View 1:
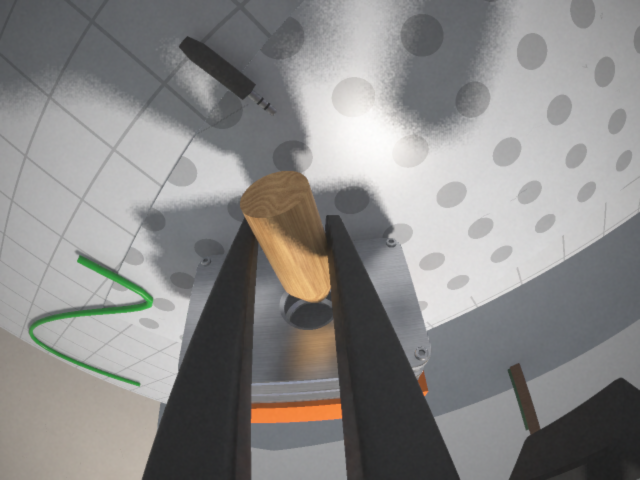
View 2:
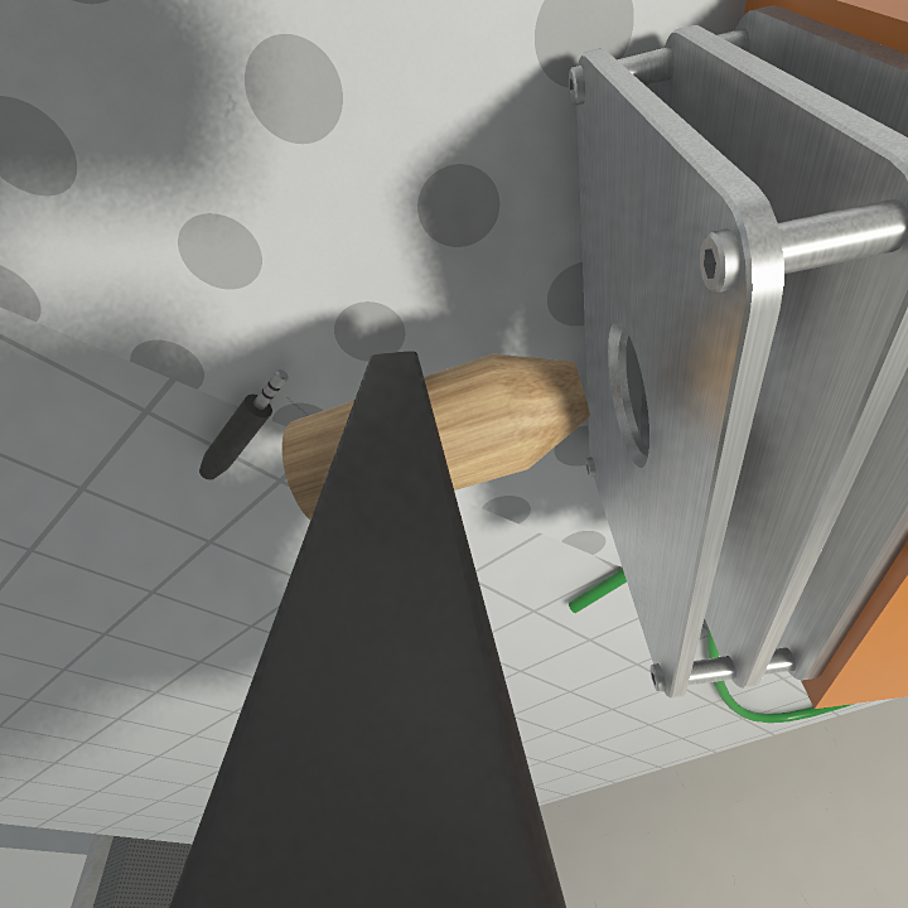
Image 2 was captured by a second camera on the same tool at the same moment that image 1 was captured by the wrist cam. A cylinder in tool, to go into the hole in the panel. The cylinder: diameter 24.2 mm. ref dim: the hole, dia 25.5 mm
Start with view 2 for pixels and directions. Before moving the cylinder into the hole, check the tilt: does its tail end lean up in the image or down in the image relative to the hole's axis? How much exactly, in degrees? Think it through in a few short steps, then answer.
Tip at (581, 389)
50 mm back along its center line: (351, 461)
If it were straight, that would be at (336, 436)
The difference has a component of 27.7 px down in the image
At about 4.8 px/mm, that's 27.7 / 4.8 = 5.8 mm
Its tail end leans asin(5.8 / 50) = 7° that way, so its tip points up in the image
Answer: 7 deg down
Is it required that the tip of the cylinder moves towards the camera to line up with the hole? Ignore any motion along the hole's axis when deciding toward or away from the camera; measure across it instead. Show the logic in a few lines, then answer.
View 2: tip at (581, 389), hole at (626, 395)
View 1: tip at (316, 292), hole at (309, 303)
Let g be the gap along the axis, d the offset away from view 2's camera, and s the offset downward in view 2
s ≈ -2.9 mm
In view 2 it looks 8.1 mm out along the axis: 0.98 g + 0.21 d = 8.1
In view 1 it looks 4.1 mm across the axis (right is positive): -0.59 d - 0.81 s = 4.1
Solving: g = 8.9 mm, d = -3.0 mm
Answer: no
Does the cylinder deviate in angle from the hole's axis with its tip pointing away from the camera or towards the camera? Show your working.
If it were straight, the cylinder would be seen about 82° from end-on
It's seen about 88° from end-on
Its tail end leans 88 - 82 = 6° away from the camera, so its tip points towards the camera
Answer: towards
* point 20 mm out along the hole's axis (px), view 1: (304, 278)
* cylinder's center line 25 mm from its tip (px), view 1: (301, 258)
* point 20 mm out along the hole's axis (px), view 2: (527, 414)
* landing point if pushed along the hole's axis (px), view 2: (627, 380)
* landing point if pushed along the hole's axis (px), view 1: (318, 303)
